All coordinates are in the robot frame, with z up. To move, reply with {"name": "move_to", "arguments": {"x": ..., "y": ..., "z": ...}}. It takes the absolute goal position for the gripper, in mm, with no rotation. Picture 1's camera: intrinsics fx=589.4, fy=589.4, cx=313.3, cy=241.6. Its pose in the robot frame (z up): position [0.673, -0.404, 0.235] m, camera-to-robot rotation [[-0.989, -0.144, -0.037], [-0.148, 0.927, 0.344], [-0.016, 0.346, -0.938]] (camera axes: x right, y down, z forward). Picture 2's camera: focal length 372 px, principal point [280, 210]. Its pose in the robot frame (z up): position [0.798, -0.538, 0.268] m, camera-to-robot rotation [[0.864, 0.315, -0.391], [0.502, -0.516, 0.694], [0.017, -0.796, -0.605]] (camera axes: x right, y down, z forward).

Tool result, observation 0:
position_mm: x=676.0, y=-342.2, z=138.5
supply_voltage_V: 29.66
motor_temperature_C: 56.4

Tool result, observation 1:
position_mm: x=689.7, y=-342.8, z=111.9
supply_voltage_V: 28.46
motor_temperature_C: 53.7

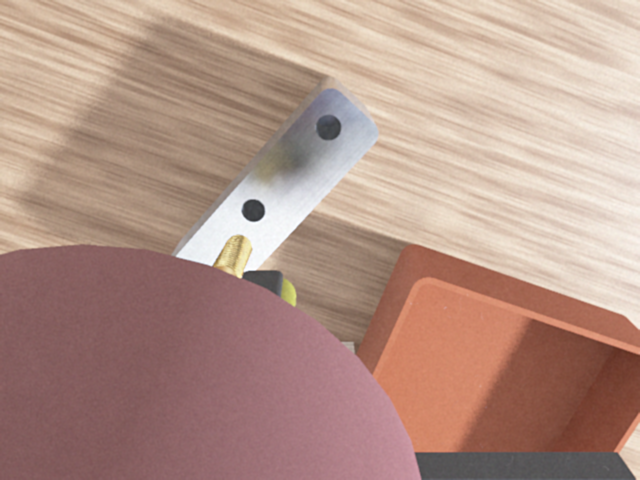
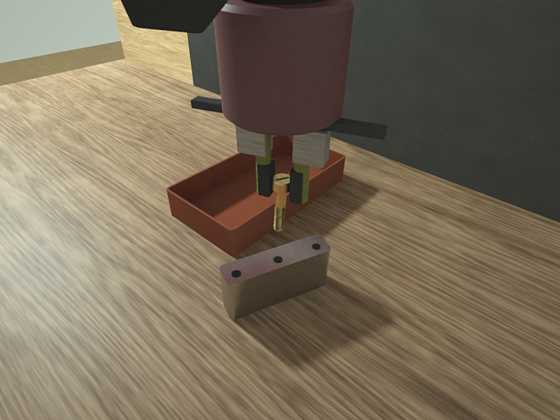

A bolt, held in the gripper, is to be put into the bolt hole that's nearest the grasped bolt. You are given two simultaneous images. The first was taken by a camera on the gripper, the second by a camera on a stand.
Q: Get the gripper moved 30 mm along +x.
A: {"name": "move_to", "arguments": {"x": 719.7, "y": -342.8, "z": 111.9}}

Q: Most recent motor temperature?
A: 53.7 C

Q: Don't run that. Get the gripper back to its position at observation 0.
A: {"name": "move_to", "arguments": {"x": 676.0, "y": -342.2, "z": 138.5}}
